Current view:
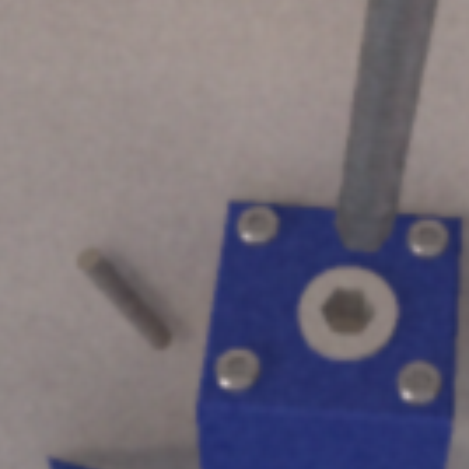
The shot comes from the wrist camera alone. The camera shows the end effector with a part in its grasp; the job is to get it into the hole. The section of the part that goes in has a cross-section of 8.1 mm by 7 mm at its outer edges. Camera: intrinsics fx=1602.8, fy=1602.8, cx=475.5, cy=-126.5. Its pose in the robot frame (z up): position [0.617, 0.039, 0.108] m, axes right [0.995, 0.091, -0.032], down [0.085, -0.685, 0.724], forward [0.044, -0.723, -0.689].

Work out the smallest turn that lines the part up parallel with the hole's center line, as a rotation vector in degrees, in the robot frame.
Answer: [0, 0, 3]

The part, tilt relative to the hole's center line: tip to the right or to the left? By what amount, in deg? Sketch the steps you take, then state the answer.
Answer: Tip at (363, 230)
30 mm back along its center line: (384, 106)
If it were straight, that would be at (372, 104)
The difference has a component of 12.0 px to the right
At about 7.98 px/mm, that's 12.0 / 7.98 = 1.5 mm
Its rear end leans asin(1.5 / 30) = 3° that way, so its tip points to the left
Answer: 3° left

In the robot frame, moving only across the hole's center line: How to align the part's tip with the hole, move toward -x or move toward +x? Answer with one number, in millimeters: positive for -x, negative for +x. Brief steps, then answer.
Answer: Move to the right ≈ -1.3 mm, along [1.00, 0.00, -0.02]
Move away from the viewer ≈ 2.6 mm, along [-0.02, 0.00, -1.00]
x: -1.3 × 1.0 + 2.6 × -0.02 = -1.4 mm
Answer: 1.4

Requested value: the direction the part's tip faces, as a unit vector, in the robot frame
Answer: [-0.05, -1.00, 0.00]

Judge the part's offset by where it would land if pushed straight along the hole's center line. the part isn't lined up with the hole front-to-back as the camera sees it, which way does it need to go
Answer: back, away from the camera

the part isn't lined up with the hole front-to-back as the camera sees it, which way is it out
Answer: forward, toward the camera

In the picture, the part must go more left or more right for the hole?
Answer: More left

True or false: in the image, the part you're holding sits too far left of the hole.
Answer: False

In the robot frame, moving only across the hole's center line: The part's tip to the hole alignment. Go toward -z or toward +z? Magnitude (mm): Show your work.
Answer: Move to the right ≈ -1.3 mm, along [1.00, 0.00, -0.02]
Move away from the viewer ≈ 2.6 mm, along [-0.02, 0.00, -1.00]
z: -1.3 × -0.02 + 2.6 × -1.0 = -2.6 mm
Answer: 2.6 mm -z
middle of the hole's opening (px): (348, 311)
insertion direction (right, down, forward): [-0.09, 0.68, 0.72]
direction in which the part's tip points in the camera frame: [-0.14, 0.68, 0.72]
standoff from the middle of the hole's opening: 28.1 mm
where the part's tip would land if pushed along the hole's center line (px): (355, 327)
